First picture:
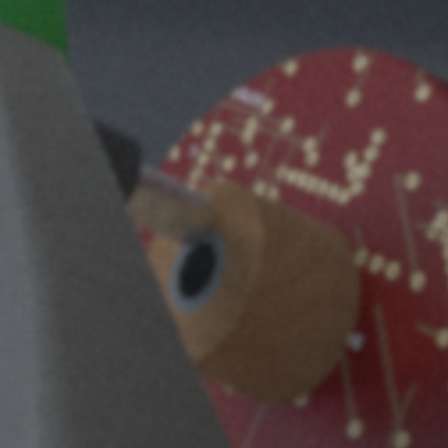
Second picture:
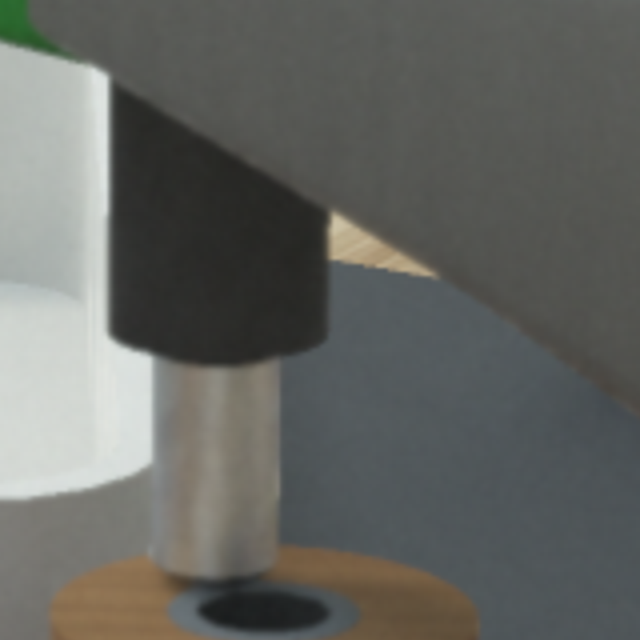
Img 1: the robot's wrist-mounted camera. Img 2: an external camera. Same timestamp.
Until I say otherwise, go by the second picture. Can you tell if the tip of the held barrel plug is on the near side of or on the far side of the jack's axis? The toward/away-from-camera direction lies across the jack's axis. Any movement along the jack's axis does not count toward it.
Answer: far side
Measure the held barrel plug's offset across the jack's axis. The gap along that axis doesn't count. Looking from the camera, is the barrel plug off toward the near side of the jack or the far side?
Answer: Far side
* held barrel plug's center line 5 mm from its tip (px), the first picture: [160, 204]
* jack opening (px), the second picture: [263, 612]
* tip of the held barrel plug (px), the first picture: [200, 223]
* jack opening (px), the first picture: [197, 270]
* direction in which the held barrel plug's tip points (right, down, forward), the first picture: [0.82, 0.42, 0.38]
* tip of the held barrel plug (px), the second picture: [214, 575]
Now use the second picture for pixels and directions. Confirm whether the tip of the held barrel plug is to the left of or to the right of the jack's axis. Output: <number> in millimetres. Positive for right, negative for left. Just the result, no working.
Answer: -2.1
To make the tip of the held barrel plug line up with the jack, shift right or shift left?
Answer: right
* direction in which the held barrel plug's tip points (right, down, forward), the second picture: [0.01, 0.96, 0.28]
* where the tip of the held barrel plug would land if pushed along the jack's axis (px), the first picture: [201, 223]
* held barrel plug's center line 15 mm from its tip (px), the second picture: [218, 241]
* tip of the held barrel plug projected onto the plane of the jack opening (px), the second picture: [214, 579]
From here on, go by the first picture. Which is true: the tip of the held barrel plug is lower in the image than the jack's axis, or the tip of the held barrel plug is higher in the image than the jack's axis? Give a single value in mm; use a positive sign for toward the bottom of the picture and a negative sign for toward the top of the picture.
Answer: -4.2
